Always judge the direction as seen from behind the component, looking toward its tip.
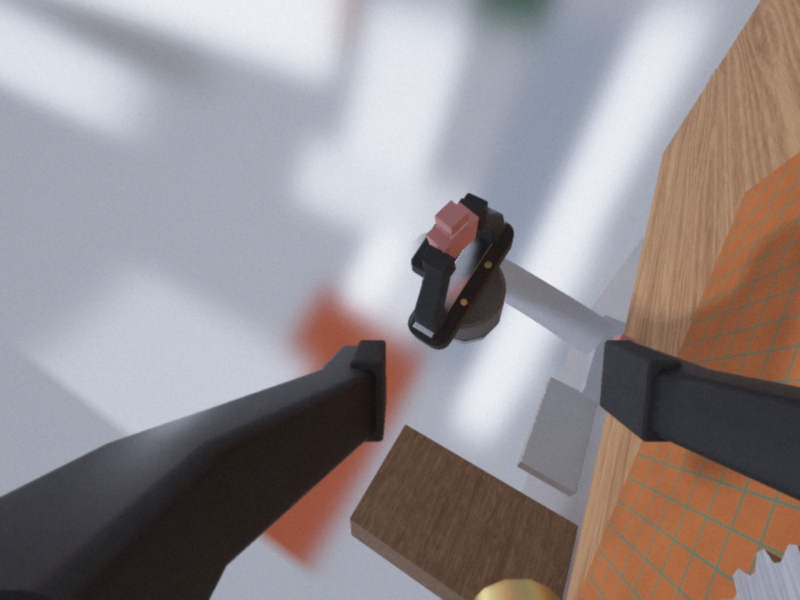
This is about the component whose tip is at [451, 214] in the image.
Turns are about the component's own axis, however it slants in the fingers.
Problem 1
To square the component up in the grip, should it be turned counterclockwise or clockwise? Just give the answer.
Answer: clockwise

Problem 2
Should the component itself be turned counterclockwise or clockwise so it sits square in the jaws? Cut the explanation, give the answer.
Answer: clockwise
